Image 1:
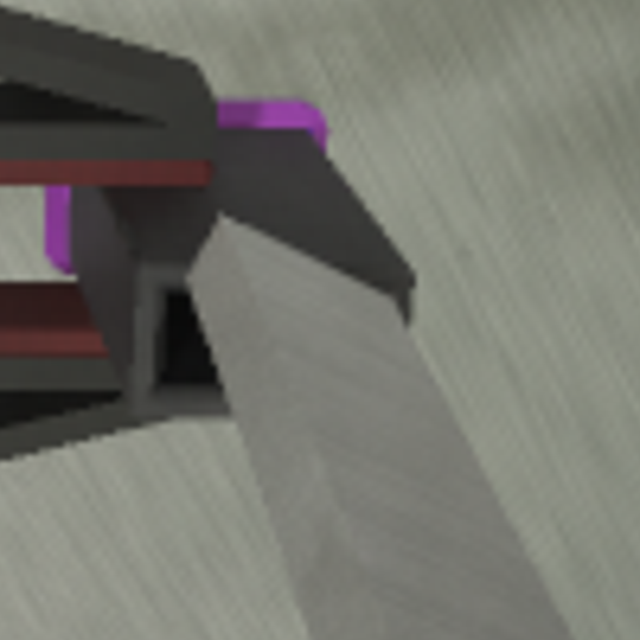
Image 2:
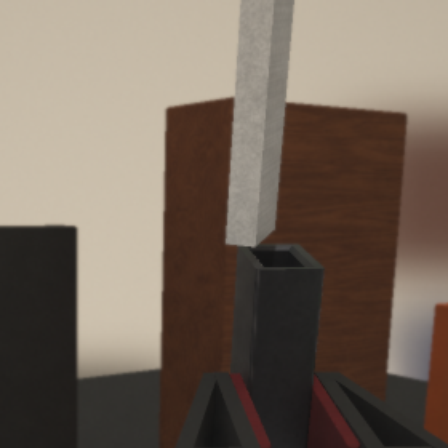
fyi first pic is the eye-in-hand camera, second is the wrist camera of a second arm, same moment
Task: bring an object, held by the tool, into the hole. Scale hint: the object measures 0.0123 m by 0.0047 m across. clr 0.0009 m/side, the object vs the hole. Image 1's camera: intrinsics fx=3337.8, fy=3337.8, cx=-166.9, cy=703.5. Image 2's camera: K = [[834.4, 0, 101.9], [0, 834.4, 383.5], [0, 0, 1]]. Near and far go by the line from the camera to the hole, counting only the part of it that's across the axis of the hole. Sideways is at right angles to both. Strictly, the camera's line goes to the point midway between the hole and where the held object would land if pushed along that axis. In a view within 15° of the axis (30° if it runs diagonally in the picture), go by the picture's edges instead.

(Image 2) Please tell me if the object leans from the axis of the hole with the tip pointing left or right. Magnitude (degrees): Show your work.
Tip at (251,236)
30 mm back along its center line: (266,32)
If it were straight, that would be at (264,32)
The difference has a component of 2.1 px right
At about 6.99 px/mm, that's 2.1 / 6.99 = 0.3 mm
Its rear end leans asin(0.3 / 30) = 1° that way, so its tip points left
Final answer: 1° left
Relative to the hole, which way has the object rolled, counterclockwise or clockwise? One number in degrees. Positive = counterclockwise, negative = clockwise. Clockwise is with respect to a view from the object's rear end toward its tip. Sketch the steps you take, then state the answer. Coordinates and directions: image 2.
Across its tip, its midline runs from (236,234) to (265,237)
Matched to the hole, that would run from (236,236) to (265,236)
So it's rolled about 25° clockwise
Final answer: -25
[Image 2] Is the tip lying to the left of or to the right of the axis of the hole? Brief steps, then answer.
Tip at (251,236), hole at (278,255)
Gap along the axis ≈ 3.1 mm
Pushed straight in, it lands at (249,255)
Its miss has a component of 28.8 px left
Scale that way ≈ 6.33 px/mm
Offset = 28.8 / 6.33 = 4.5 mm
Final answer: Left
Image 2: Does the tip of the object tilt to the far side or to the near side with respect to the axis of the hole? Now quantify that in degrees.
3° to the far side
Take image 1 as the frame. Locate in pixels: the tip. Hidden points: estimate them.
(288,287)
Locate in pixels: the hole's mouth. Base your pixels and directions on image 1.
(272,342)
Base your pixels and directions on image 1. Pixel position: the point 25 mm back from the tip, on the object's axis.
(343,411)
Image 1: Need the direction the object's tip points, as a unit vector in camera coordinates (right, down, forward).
[0.00, -0.40, 0.92]
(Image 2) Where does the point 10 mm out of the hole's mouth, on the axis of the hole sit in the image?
(283,192)
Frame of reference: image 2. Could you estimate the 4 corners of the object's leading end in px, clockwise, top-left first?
(225,243), (247,226), (274,229), (255,247)
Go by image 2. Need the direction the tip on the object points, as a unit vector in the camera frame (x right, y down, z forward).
[0.00, 0.91, 0.41]
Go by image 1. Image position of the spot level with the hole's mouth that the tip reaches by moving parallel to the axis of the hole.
(280,274)
